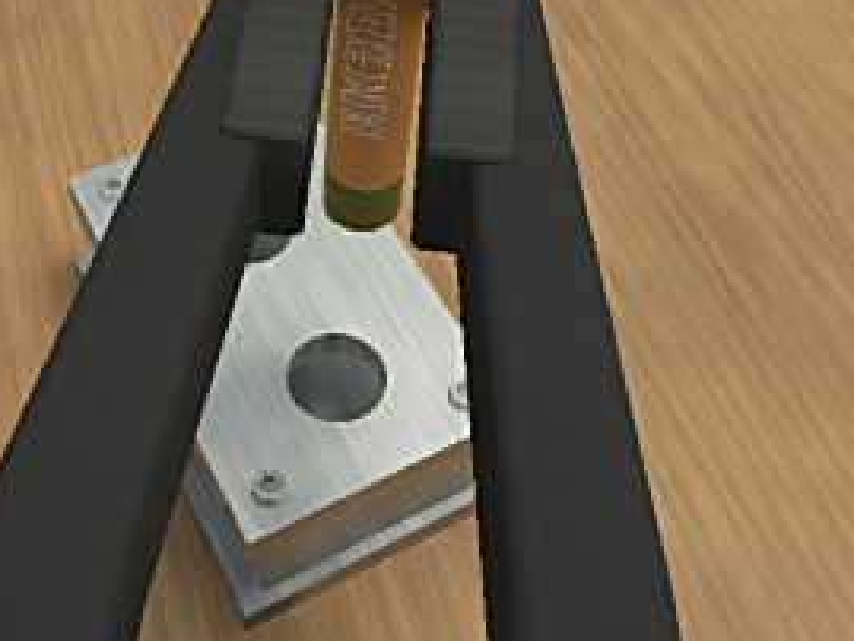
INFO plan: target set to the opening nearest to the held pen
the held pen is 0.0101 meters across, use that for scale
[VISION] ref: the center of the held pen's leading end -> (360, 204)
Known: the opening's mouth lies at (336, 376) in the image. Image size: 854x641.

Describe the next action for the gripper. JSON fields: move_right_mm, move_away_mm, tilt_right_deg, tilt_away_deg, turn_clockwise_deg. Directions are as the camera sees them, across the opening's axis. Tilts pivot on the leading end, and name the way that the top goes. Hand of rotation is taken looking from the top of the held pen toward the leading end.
{"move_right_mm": -0.8, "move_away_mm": -0.1, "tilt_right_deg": 0, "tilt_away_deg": 0, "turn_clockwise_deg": 0}
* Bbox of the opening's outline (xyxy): [286, 333, 386, 422]
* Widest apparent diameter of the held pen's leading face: 64 px
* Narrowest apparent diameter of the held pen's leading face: 50 px
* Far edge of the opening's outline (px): (341, 333)
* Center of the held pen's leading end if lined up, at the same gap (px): (354, 204)
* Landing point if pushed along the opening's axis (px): (342, 377)
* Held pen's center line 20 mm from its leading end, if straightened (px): (372, 96)
